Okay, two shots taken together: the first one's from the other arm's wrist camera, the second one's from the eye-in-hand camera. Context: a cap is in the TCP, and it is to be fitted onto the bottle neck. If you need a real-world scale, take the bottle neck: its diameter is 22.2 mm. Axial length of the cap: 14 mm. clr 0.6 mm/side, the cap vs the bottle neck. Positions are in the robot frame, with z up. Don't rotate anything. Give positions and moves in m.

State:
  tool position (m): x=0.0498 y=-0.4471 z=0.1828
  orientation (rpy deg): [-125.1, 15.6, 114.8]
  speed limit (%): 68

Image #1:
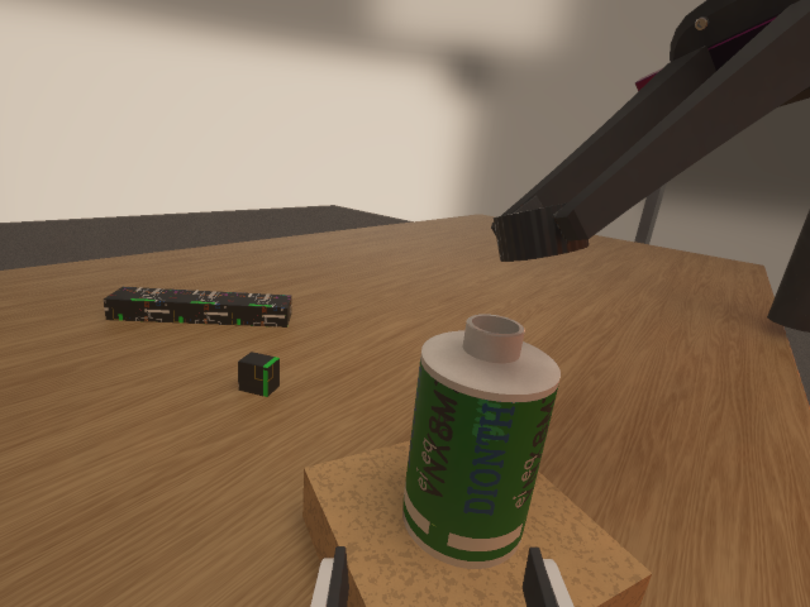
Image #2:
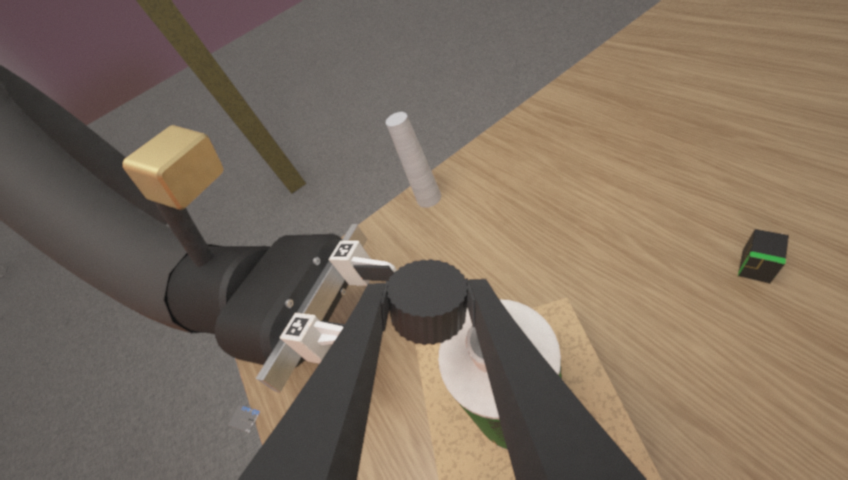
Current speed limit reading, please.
68%
